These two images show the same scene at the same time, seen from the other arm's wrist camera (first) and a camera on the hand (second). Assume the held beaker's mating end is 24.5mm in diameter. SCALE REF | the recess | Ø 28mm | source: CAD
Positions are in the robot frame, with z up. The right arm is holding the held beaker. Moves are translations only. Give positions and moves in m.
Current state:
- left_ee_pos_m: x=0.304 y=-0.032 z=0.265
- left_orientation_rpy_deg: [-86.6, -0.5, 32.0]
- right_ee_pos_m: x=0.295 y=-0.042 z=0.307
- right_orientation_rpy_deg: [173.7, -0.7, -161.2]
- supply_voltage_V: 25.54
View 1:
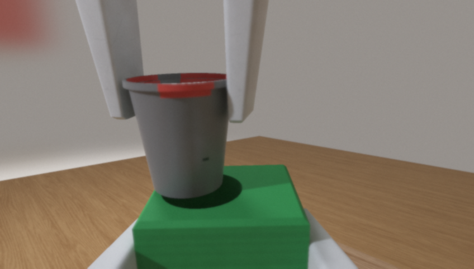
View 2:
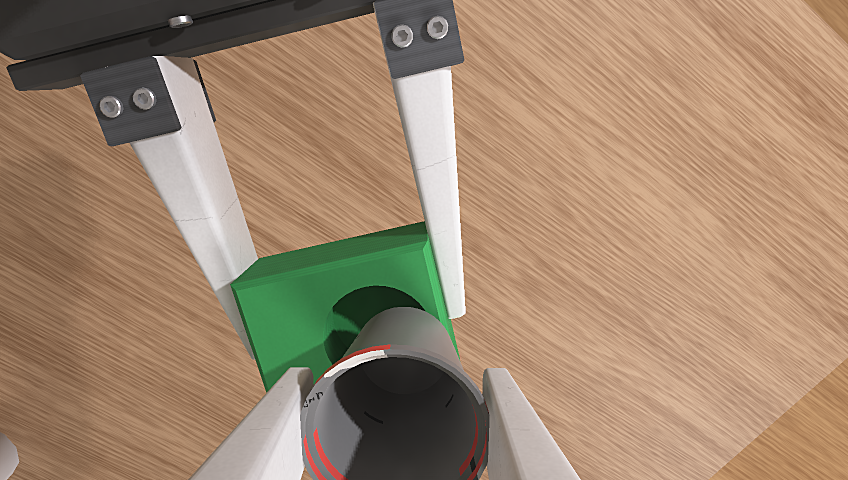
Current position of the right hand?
x=0.295 y=-0.042 z=0.307
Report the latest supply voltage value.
25.54 V
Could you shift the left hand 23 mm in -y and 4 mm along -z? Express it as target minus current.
x=0.000 y=-0.023 z=-0.004
